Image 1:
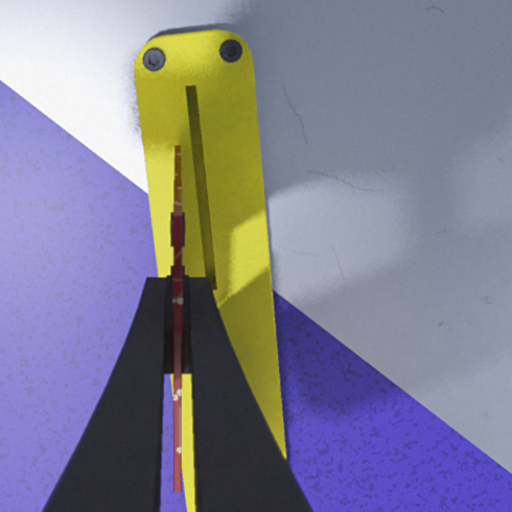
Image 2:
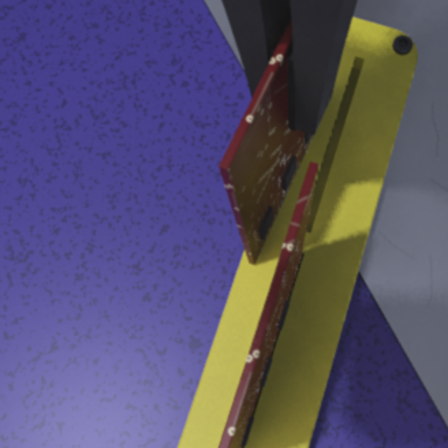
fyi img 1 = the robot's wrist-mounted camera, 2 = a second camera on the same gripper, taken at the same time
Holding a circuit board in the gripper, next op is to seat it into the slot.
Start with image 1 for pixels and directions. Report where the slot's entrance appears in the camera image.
(201, 191)
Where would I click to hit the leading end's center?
(177, 245)
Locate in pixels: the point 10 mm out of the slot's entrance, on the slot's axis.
(204, 200)
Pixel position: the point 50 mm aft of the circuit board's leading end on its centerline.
(177, 326)
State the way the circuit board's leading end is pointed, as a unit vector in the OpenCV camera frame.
[0.00, -0.26, 0.97]
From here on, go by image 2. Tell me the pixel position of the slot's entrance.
(334, 140)
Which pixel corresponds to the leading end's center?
(292, 175)
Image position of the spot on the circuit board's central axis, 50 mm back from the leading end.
(292, 75)
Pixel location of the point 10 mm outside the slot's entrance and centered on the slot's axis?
(337, 123)
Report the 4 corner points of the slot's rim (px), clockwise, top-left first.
(355, 56), (364, 58), (310, 233), (300, 230)
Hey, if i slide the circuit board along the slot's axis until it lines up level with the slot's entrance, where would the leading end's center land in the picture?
(292, 176)
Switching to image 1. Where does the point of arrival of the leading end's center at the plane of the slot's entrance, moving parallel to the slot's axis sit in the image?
(177, 244)
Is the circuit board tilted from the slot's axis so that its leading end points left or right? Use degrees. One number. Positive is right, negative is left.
1.9
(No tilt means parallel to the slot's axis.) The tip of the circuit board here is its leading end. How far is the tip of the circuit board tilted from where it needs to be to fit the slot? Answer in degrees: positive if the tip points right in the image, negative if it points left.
+1.9°
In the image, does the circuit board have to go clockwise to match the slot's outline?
No.
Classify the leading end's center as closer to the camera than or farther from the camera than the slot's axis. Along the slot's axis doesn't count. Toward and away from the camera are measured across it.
Farther
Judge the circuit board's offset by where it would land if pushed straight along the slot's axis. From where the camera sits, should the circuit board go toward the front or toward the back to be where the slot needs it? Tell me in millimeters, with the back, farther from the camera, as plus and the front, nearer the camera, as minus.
-13.2 mm
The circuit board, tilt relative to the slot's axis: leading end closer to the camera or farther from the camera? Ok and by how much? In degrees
Closer, 1.2°
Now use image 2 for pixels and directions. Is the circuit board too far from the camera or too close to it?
Too close to the camera, by 12.6 mm.
